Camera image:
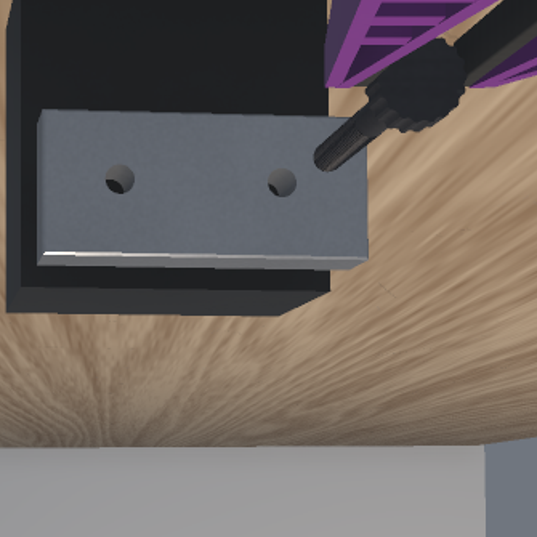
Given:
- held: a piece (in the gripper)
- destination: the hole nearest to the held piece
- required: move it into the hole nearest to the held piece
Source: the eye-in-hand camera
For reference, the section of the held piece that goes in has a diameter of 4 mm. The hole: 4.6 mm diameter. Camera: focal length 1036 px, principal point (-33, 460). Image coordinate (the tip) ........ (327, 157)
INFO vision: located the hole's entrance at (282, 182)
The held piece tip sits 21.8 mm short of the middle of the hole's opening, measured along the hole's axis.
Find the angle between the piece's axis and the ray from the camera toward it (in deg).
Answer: 24.4
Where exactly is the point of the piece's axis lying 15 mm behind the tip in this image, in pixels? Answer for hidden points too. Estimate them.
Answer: (370, 121)
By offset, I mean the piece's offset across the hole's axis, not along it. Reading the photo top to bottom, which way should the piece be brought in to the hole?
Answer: Toward the top
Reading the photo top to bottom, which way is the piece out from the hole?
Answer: Toward the bottom
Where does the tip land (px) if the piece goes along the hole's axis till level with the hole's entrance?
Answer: (269, 204)
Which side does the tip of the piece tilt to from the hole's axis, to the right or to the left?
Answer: right
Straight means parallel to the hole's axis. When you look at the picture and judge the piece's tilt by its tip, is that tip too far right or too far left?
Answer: The tip is too far right.
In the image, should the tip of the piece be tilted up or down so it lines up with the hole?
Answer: down
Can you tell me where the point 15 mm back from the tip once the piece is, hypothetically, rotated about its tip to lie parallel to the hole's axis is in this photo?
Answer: (378, 117)
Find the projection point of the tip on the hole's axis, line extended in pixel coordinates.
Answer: (341, 133)
